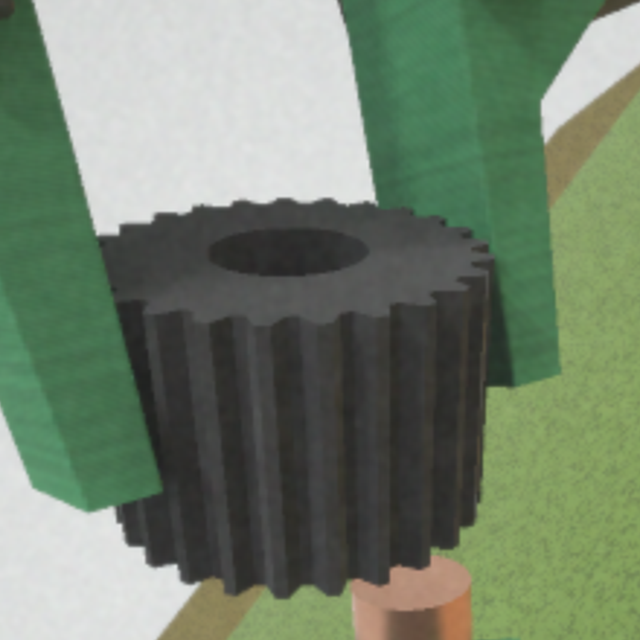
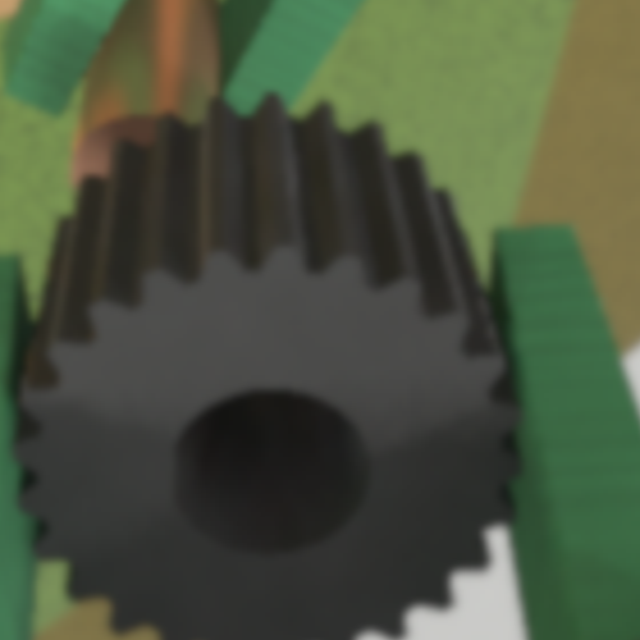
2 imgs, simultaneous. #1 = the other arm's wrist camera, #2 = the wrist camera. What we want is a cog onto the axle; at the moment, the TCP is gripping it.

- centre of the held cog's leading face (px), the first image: [301, 492]
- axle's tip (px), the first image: [410, 580]
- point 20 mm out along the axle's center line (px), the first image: [398, 376]
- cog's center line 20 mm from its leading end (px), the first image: [289, 271]
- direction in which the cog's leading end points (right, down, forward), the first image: [-0.02, 0.85, 0.53]
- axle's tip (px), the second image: [142, 174]
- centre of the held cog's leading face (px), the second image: [259, 286]
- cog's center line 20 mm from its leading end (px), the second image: [268, 456]
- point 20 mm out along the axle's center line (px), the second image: [126, 348]
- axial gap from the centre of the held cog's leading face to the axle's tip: 11 mm
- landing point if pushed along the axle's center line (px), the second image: [258, 198]
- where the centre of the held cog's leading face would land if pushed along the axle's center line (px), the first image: [312, 599]
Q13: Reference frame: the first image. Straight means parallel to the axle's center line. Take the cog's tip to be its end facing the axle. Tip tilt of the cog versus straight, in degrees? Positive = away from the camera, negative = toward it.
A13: +8°
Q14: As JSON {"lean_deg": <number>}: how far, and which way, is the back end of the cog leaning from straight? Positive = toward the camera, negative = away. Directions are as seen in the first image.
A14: {"lean_deg": 8}
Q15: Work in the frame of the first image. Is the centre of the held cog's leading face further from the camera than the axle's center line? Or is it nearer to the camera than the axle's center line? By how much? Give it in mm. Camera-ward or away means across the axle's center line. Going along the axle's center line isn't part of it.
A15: nearer, 2 mm
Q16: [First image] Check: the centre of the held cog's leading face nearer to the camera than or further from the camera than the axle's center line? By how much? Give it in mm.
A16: nearer, 2 mm
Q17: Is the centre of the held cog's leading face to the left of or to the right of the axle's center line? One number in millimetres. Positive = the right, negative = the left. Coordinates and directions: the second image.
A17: 9
